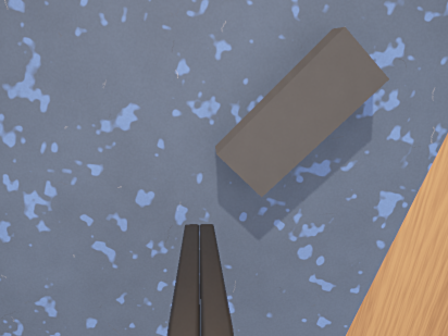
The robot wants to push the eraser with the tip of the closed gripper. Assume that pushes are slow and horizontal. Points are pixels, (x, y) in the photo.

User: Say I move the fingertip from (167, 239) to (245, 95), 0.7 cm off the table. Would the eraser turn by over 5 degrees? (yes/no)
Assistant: yes
